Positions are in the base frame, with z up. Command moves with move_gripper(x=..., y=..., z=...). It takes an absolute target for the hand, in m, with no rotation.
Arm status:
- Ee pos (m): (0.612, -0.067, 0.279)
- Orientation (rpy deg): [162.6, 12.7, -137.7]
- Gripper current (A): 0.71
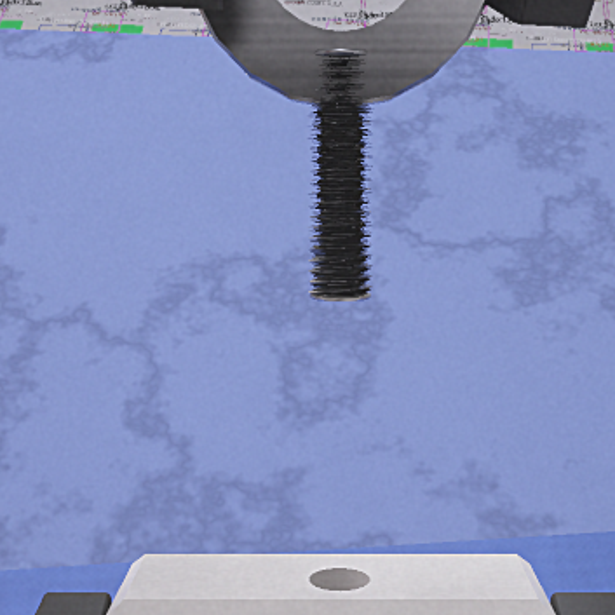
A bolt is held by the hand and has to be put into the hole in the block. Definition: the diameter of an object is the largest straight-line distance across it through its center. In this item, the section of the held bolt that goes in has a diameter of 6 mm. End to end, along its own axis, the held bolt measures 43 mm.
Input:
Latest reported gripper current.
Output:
0.71 A
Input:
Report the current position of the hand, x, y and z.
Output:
(0.612, -0.067, 0.279)
